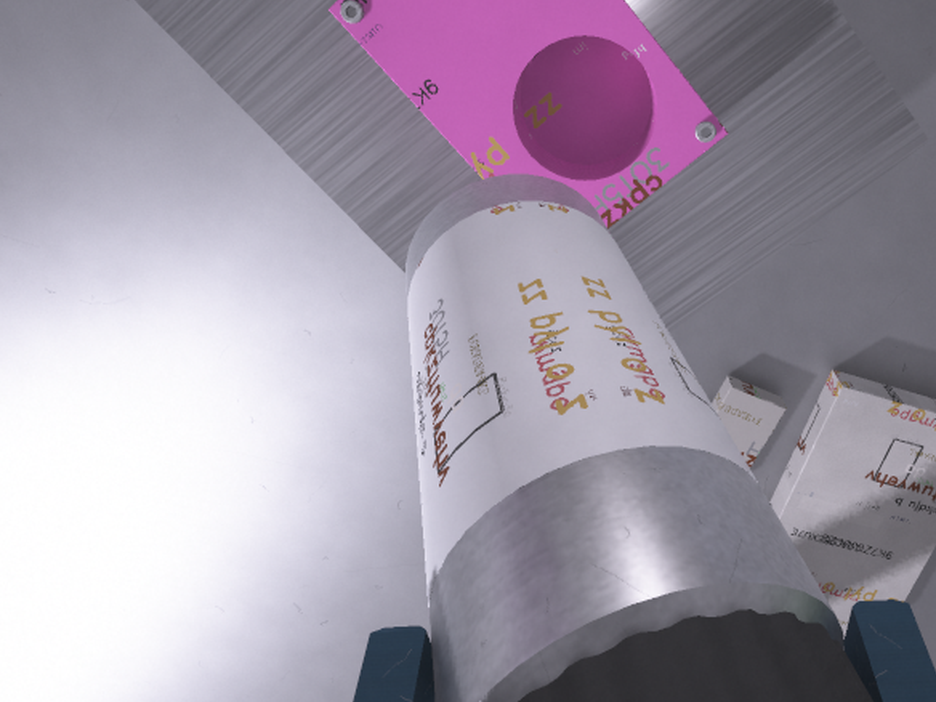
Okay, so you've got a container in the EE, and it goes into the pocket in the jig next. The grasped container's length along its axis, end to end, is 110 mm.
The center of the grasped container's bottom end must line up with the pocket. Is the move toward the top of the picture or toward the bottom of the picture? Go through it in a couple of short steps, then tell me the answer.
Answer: Leading end at [510, 263], pocket at [585, 110]
Gap along the axis ≈ 81.5 mm
Pushed straight in, it lands at [539, 176]
Its miss has a component of 66.0 px toward the bottom of the picture
Scale that way ≈ 3.04 px/mm
Offset = 66.0 / 3.04 = 21.7 mm
So: Up

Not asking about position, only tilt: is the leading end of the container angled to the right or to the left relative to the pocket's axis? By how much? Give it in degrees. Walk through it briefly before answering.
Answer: Leading end at [510, 263]
50 mm back along its center line: [560, 421]
If it were straight, that would be at [471, 378]
The difference has a component of 84.8 px to the right
At about 6.37 px/mm, that's 84.8 / 6.37 = 13.3 mm
Its tail end leans asin(13.3 / 50) = 15° that way, so its leading end points to the left
So: Left, 15°

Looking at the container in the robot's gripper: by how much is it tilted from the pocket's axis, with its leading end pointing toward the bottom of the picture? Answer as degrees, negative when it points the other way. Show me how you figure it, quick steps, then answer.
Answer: Leading end at [510, 263]
50 mm back along its center line: [560, 421]
If it were straight, that would be at [471, 378]
The difference has a component of 52.9 px toward the bottom of the picture
At about 5.58 px/mm, that's 52.9 / 5.58 = 9.5 mm
Its tail end leans asin(9.5 / 50) = 11° that way, so its leading end points toward the top of the picture
So: -11

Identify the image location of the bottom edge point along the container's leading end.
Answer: [511, 337]

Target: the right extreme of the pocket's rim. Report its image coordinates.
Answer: [657, 110]

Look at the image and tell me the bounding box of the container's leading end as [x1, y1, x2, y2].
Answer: [415, 179, 599, 338]

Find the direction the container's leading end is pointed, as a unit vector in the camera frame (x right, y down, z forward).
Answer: [-0.27, -0.47, 0.84]
